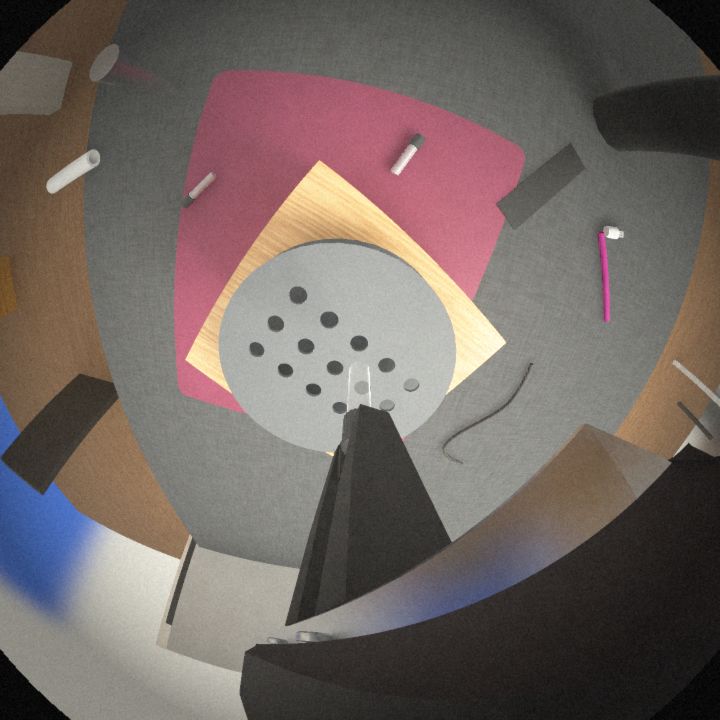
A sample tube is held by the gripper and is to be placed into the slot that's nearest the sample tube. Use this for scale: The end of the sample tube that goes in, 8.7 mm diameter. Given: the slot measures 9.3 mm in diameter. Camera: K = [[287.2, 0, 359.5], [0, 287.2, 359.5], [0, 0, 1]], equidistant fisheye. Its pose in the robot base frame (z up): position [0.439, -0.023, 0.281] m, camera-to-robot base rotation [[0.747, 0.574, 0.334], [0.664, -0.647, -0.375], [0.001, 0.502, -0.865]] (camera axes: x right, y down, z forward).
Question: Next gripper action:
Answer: It's lined up and straight, so guide it straight in.

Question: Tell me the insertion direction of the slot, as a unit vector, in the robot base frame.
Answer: [0.00, 0.00, -1.00]

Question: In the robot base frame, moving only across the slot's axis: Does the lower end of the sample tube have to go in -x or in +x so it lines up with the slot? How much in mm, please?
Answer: 0 mm

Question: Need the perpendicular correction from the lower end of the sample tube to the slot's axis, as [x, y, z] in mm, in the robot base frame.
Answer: [-0.1, 0.0, 0.0]

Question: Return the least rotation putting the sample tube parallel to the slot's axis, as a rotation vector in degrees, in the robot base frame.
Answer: [0, 0, 0]

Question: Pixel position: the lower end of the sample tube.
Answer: (359, 369)

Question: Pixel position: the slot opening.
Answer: (359, 343)

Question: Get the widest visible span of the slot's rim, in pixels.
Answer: 18 px

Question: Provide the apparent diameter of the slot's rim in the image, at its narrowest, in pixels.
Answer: 16 px

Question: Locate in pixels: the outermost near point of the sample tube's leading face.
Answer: (359, 361)

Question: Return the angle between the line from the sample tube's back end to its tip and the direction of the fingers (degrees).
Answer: 0 degrees

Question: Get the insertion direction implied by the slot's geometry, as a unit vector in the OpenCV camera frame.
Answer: [0.00, -0.50, 0.87]

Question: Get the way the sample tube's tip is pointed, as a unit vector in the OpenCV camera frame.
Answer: [0.00, -0.50, 0.87]

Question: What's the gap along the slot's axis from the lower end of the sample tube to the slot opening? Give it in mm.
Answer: 24 mm
